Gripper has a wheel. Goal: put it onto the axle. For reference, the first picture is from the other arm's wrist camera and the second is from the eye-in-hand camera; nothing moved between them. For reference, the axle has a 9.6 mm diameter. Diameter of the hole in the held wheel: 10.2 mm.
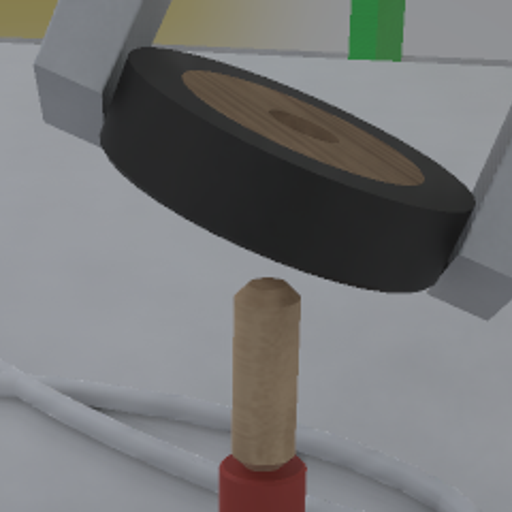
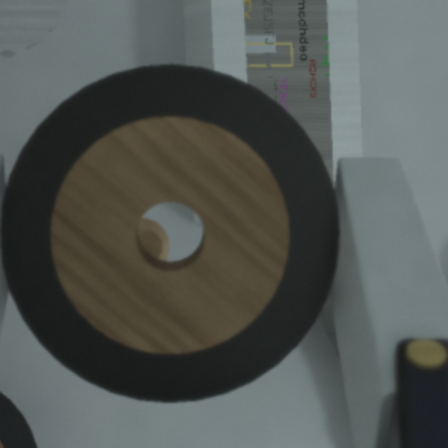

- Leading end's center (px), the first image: x=268, y=208
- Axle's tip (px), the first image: x=267, y=283
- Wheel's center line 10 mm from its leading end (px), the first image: x=299, y=138
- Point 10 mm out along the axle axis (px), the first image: x=269, y=212
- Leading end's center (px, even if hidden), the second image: x=170, y=228
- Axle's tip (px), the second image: x=146, y=247
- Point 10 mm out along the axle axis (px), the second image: x=169, y=250
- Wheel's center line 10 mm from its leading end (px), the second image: x=170, y=235
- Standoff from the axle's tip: 11.5 mm
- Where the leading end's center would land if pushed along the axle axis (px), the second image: x=144, y=226
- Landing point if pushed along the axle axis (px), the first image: x=266, y=291

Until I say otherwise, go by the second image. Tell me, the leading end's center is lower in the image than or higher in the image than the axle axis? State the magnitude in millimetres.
Higher, 3.3 mm

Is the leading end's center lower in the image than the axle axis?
No

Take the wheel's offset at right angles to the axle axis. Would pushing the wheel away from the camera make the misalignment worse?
No

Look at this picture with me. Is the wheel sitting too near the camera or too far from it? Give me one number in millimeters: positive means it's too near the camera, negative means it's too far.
+0.7 mm

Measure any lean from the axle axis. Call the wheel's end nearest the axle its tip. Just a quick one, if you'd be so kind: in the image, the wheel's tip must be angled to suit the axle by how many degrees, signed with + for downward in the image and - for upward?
+6°

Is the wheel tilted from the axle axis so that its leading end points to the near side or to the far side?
Far side

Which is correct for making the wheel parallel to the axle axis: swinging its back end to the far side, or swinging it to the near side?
Far side
